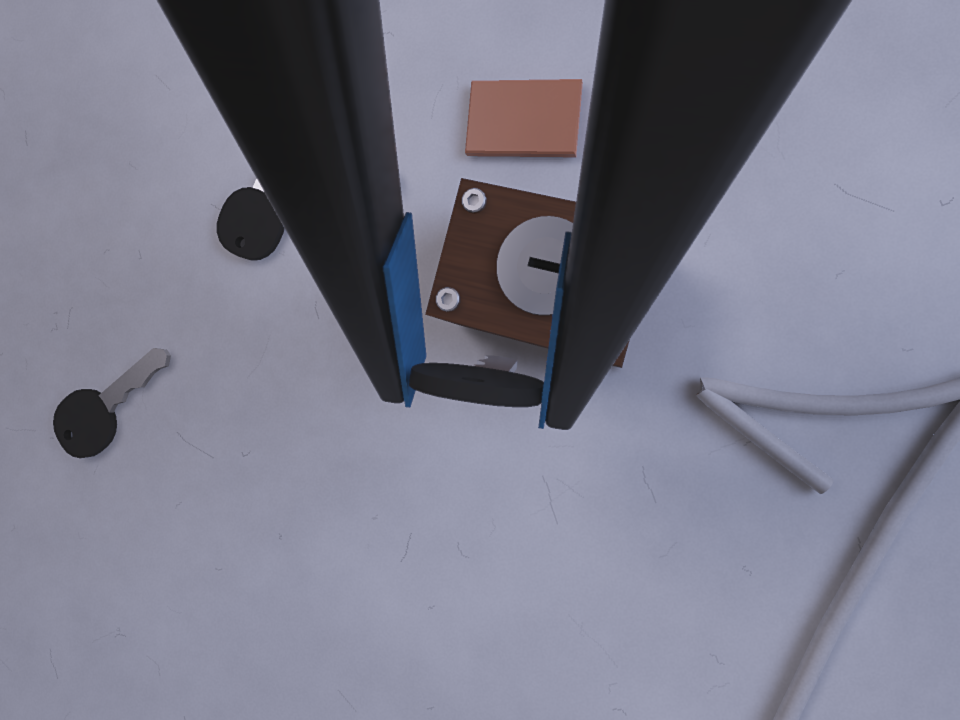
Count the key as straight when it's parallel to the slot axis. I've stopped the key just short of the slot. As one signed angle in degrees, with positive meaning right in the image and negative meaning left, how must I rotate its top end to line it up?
-6°

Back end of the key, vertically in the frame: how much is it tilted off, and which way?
7°, down

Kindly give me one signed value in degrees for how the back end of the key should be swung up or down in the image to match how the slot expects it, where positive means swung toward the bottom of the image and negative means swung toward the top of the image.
-7°

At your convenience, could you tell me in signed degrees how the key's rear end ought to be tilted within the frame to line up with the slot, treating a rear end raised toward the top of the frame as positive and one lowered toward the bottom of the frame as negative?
+7°

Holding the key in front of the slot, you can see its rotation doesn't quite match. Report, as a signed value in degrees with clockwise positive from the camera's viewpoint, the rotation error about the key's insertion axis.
-6 degrees

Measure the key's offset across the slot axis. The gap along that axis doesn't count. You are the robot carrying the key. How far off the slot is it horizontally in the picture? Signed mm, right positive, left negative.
-10.5 mm

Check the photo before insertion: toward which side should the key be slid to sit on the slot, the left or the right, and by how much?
The right, 10.5 mm

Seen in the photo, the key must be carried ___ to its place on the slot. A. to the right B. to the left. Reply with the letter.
A

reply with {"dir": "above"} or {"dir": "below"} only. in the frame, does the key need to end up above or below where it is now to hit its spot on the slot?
{"dir": "above"}

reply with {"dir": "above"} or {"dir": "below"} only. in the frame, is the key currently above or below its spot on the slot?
{"dir": "below"}
